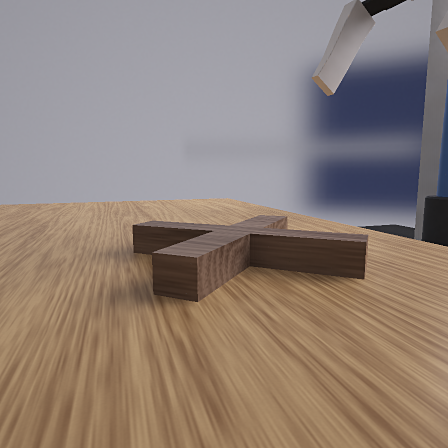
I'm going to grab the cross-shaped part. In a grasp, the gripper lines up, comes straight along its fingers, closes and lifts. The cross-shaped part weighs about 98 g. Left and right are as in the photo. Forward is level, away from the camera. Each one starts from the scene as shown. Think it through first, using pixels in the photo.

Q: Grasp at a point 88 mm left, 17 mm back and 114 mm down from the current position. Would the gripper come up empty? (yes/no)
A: Open fingertips: (215, 230) and (286, 255)
Their height above the table: 14 mm
Way in: clear.
The fingers overlap it by 16 mm from their tips.
They meet a corner or a slope.
That's too steep for friction to hold.
Answer: yes

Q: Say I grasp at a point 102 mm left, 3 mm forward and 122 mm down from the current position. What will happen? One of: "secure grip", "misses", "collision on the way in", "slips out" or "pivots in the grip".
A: Open fingertips: (200, 235) and (257, 259)
Their height above the table: 7 mm
Way in: a finger hits the cross-shaped part at (295, 234).
Answer: collision on the way in
